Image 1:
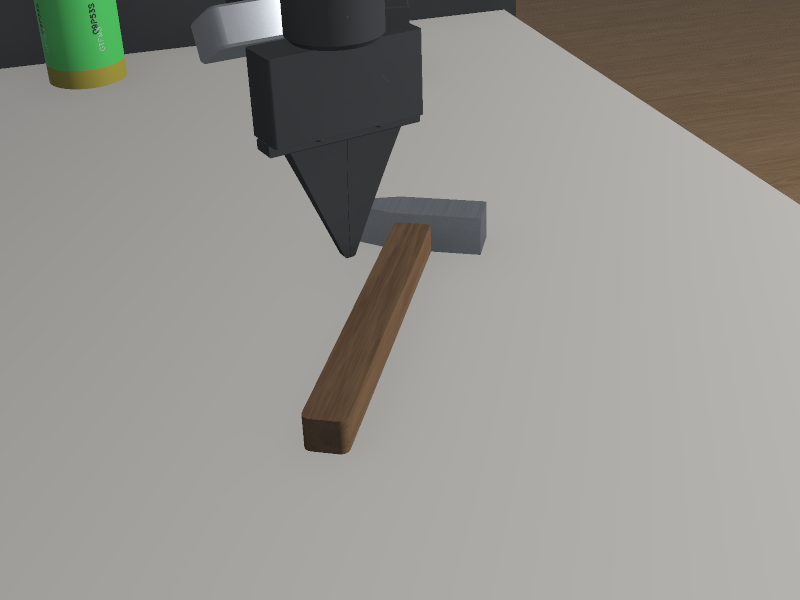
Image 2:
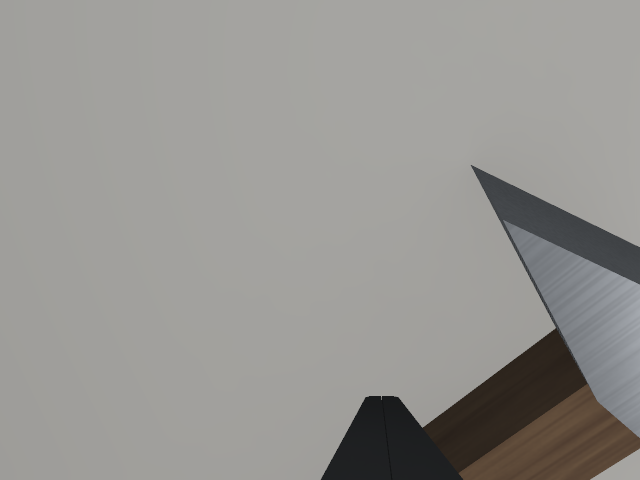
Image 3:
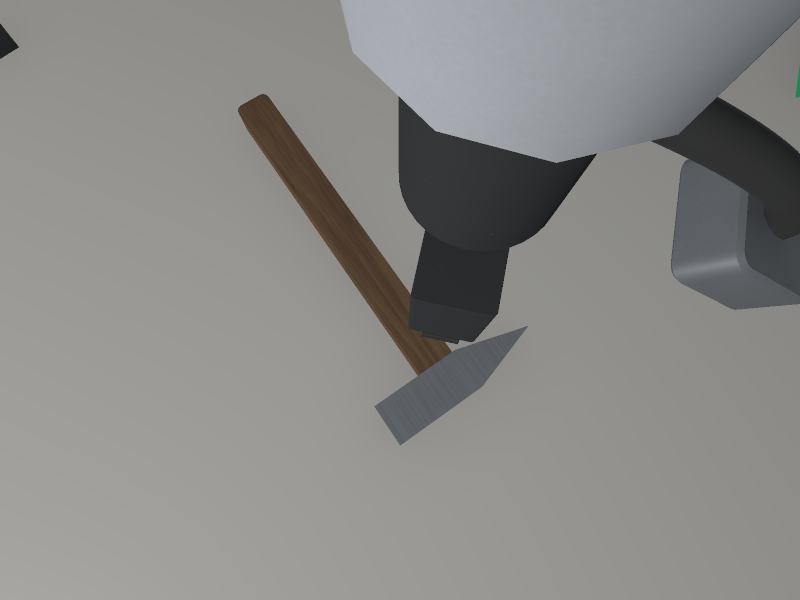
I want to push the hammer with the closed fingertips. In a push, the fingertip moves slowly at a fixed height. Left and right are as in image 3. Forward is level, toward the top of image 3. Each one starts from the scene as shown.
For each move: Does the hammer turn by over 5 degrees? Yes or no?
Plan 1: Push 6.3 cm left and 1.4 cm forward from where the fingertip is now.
Yes
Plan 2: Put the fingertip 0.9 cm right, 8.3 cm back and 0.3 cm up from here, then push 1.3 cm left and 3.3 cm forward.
No
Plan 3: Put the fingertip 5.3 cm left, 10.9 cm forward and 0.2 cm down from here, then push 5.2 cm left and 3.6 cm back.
Yes
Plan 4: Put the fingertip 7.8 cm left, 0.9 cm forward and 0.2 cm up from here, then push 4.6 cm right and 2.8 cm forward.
Yes
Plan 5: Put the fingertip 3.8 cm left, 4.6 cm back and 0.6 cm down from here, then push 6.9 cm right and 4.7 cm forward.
Yes
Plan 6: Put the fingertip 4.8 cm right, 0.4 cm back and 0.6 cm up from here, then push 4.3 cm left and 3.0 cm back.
No
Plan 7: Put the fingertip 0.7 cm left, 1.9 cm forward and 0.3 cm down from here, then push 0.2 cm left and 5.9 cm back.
Yes
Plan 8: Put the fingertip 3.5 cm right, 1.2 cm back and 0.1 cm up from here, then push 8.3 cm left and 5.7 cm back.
Yes
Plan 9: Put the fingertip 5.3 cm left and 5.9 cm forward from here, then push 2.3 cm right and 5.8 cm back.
Yes
